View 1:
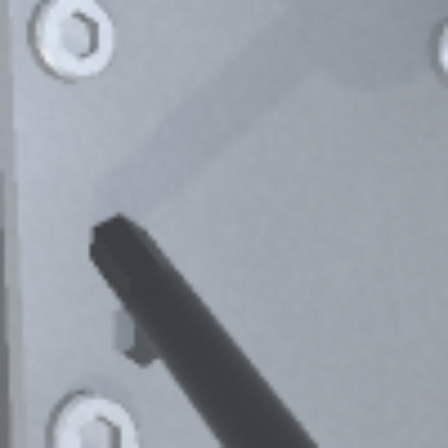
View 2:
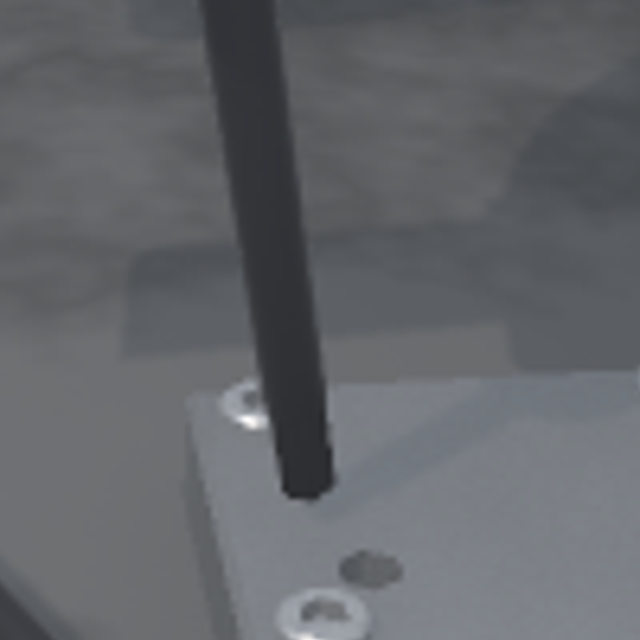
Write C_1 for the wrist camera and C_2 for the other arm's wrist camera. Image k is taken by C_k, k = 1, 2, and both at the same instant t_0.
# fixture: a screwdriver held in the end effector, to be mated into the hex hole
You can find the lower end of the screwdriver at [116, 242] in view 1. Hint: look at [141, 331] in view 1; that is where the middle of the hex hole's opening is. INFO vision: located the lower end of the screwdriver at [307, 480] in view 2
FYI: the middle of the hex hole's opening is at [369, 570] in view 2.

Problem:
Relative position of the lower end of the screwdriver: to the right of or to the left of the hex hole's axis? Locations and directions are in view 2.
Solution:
left
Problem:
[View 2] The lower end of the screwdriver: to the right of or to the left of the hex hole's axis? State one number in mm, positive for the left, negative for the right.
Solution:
5
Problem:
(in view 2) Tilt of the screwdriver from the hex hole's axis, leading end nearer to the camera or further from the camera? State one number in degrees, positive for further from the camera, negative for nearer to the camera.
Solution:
23
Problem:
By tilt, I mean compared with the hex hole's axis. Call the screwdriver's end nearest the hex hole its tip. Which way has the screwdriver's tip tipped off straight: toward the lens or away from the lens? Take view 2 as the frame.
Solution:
Away from the lens, by 23°.
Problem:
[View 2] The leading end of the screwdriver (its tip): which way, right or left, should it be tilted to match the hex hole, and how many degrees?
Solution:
Left, 6°
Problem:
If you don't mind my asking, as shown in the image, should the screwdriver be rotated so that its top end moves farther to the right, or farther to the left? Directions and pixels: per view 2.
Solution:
Its top end should move 6° farther to the right.
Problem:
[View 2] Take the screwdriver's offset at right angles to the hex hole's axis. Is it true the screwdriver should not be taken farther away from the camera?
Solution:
Yes
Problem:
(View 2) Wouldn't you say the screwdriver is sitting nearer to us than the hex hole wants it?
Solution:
No
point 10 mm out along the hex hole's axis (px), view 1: [211, 339]
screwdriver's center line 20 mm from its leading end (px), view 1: [209, 367]
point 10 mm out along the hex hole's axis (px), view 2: [377, 454]
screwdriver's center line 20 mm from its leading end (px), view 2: [282, 311]
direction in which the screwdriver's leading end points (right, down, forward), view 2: [0.05, 0.54, 0.84]
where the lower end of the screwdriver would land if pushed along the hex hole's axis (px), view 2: [305, 525]
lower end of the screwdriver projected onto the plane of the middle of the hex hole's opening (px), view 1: [90, 241]
